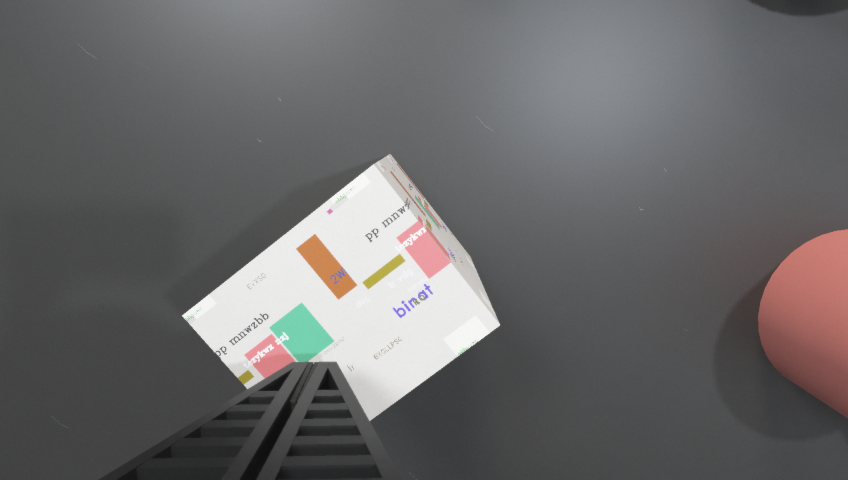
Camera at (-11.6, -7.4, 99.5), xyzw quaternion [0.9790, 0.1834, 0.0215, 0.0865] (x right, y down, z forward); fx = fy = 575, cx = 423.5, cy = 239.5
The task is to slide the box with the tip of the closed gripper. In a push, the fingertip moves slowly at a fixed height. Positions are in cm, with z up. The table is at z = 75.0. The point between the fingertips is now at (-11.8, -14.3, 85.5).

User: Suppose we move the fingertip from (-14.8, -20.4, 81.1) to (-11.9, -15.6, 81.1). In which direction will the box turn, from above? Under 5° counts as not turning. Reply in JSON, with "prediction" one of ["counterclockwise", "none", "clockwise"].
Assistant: {"prediction": "counterclockwise"}
